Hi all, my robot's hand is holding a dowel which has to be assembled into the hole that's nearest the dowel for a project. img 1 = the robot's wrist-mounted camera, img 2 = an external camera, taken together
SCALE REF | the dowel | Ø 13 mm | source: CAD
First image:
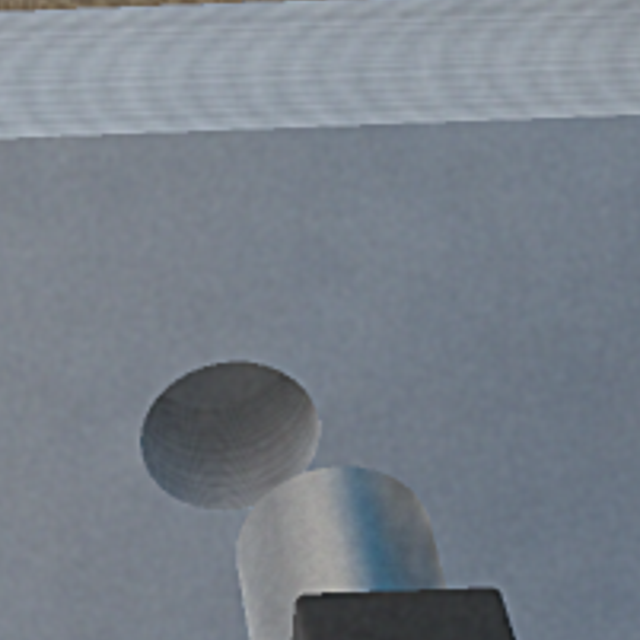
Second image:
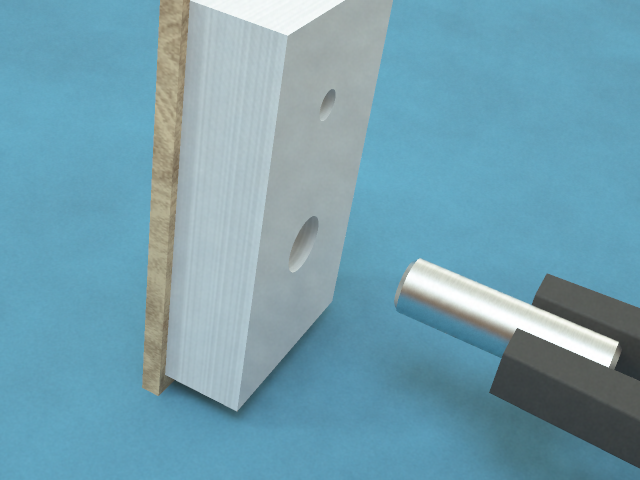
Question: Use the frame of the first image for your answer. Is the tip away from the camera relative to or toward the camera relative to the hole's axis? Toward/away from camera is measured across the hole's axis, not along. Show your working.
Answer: The first image: tip at (331, 535), hole at (229, 437)
The second image: tip at (404, 283), hole at (303, 244)
Let g be the gap along the axis, d the offset away from the first image's camera, and s the offset to the right in the first image
s ≈ 5.7 mm
In the first image it looks 7.7 mm out along the axis: 0.57 g + 0.82 d - 0.02 s = 7.7
In the second image it looks 23.9 mm out along the axis: 0.95 g - 0.2 d + 0.24 s = 23.9
Solving: g = 22.4 mm, d = -6.1 mm
Answer: Toward
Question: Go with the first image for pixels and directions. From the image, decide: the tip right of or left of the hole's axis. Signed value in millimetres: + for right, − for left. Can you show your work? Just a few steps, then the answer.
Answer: Tip at (331, 535), hole at (229, 437)
Gap along the axis ≈ 22.5 mm
Pushed straight in, it lands at (293, 354)
Its miss has a component of 78.0 px right
Scale that way ≈ 13.63 px/mm
Offset = 78.0 / 13.63 = 5.7 mm
Answer: 5.7
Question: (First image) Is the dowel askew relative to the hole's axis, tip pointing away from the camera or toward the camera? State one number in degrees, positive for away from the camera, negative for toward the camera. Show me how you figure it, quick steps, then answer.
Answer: If it were straight, the dowel would be seen about 37° from end-on
It's seen about 37° from end-on
Its back end leans 37 - 37 = 0°
Answer: 0
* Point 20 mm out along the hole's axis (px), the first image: (257, 600)
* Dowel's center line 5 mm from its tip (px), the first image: (341, 580)
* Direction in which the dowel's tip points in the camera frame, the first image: [0.00, -0.65, 0.76]
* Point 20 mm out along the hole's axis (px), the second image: (385, 279)
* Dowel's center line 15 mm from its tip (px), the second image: (467, 310)
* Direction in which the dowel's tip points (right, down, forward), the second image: [-0.88, -0.38, 0.30]
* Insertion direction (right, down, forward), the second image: [-0.88, -0.38, 0.30]
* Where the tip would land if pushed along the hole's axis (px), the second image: (315, 244)
